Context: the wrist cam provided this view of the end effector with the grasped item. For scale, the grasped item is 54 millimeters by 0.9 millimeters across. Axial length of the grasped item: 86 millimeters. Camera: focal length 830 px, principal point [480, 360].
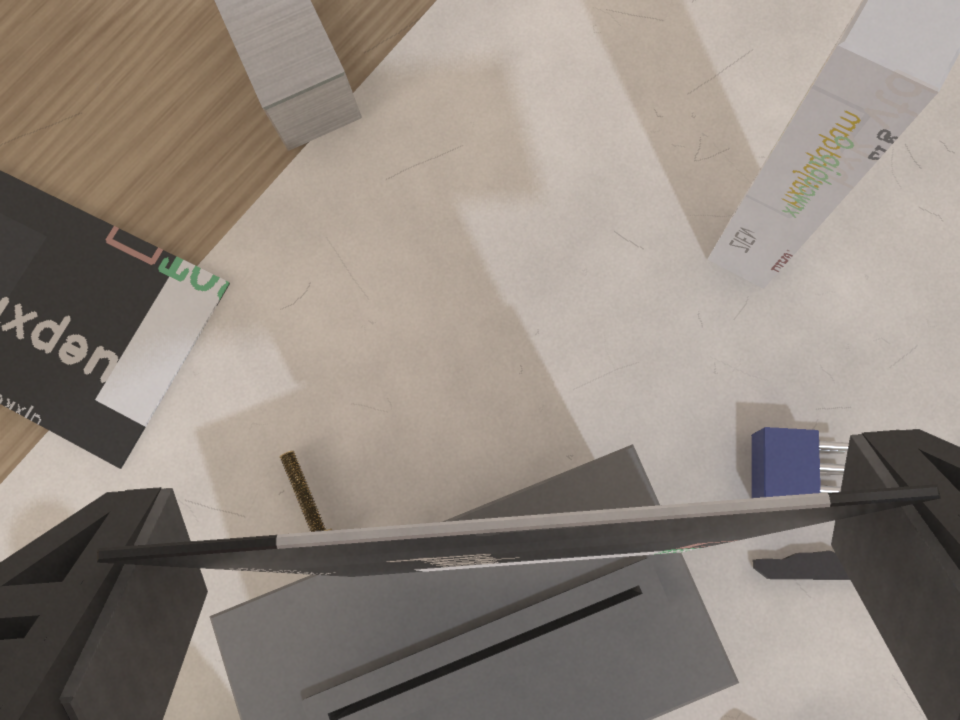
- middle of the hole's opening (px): [485, 653]
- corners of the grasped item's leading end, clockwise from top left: [360, 570], [672, 547], [673, 552], [360, 576]
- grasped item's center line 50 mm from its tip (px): [515, 548]
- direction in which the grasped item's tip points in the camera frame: [0.04, 0.26, 0.96]
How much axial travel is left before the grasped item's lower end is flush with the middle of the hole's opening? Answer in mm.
Can't tell exactly when looking along the axis: probably 0 to 15 mm. A look from the side would help.
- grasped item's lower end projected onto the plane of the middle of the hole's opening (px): [516, 561]
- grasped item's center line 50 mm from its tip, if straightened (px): [509, 566]
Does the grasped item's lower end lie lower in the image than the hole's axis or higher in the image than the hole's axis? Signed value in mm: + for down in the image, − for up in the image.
-14.4
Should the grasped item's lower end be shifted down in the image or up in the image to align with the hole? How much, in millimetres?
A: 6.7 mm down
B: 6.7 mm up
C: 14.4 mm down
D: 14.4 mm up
C
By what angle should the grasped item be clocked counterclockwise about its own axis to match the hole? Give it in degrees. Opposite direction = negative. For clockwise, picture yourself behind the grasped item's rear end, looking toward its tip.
+17
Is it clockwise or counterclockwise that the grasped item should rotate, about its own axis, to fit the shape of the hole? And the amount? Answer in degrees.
counterclockwise, 17°
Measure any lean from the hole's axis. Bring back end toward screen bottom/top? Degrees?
Toward screen bottom, 2°
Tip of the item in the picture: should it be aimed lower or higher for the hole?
higher
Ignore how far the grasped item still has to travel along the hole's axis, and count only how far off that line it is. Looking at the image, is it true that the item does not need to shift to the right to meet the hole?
Yes
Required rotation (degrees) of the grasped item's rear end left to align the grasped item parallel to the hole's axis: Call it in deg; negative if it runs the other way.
+1
